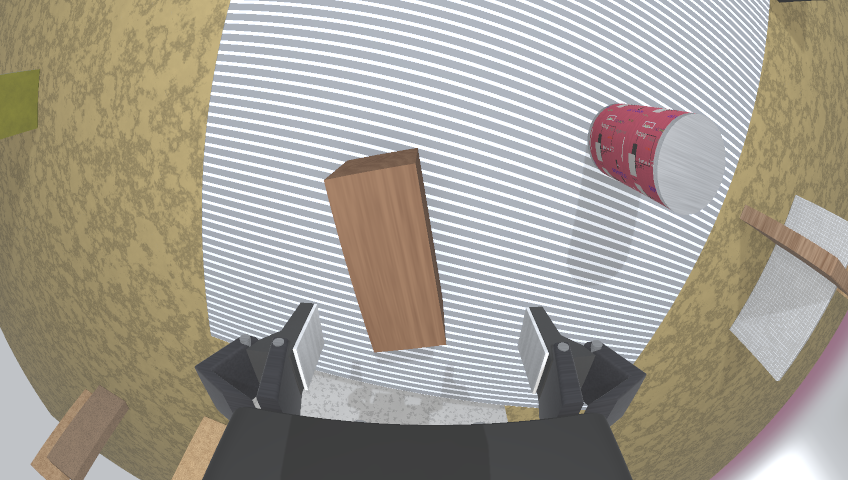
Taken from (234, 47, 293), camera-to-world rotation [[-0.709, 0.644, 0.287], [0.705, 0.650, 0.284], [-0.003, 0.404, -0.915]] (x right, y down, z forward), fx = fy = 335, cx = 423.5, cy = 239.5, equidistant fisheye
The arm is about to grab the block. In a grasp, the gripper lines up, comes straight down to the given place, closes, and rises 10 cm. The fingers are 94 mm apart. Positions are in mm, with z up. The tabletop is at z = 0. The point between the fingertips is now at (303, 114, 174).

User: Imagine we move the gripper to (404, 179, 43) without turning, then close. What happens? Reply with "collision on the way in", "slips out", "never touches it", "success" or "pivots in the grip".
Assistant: slips out

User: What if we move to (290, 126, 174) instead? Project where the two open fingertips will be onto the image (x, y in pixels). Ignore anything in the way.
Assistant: (356, 323) and (556, 323)

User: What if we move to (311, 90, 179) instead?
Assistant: (267, 307) and (477, 315)
